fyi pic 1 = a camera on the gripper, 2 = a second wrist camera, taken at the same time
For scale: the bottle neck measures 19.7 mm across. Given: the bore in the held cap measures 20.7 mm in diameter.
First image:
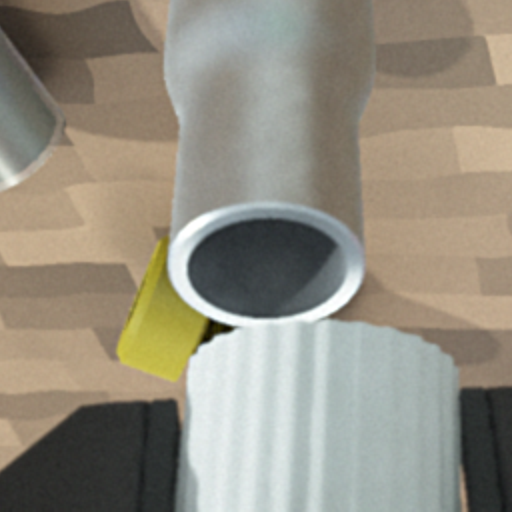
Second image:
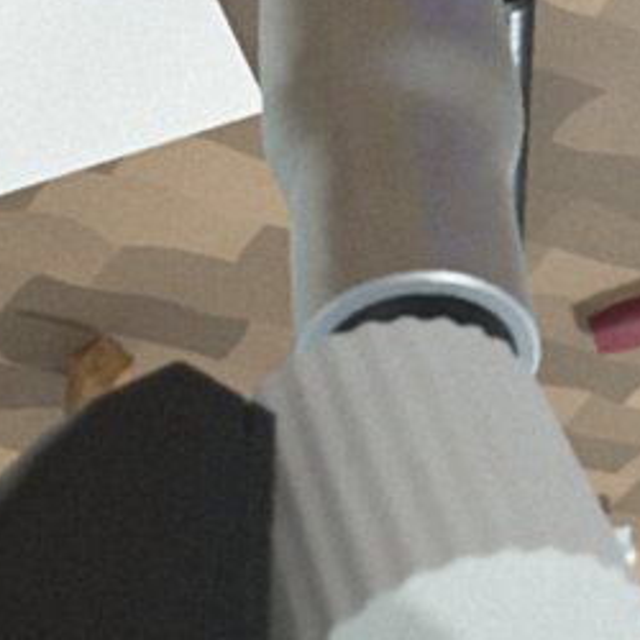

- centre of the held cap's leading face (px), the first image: (324,374)
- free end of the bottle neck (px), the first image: (267,270)
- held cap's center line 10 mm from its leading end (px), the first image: (319,483)
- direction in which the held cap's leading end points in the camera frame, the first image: [0.01, -0.81, 0.59]
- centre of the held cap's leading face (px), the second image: (380,456)
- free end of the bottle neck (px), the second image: (417,365)
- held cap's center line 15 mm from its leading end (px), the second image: (439,614)
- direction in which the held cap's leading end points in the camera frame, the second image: [-0.30, -0.48, 0.83]
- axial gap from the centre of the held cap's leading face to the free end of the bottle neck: 12.3 mm
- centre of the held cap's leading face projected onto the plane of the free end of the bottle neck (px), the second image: (371,332)
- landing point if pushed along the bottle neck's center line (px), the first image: (322,270)

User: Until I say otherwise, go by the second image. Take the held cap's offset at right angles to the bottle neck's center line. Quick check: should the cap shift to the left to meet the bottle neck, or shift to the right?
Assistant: It should shift to the right.

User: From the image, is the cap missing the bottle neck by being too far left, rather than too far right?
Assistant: Yes

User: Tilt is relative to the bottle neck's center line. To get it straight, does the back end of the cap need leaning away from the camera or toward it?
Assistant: Away from the camera

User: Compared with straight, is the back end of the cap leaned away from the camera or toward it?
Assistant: Toward the camera

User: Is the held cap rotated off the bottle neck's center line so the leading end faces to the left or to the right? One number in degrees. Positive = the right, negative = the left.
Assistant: -12

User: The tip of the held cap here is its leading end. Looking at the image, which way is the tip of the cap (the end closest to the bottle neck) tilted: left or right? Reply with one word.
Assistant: left

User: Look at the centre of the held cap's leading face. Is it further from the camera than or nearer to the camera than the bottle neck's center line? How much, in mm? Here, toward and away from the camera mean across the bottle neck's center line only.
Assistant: nearer, 4.2 mm

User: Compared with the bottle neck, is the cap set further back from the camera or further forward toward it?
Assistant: Further forward
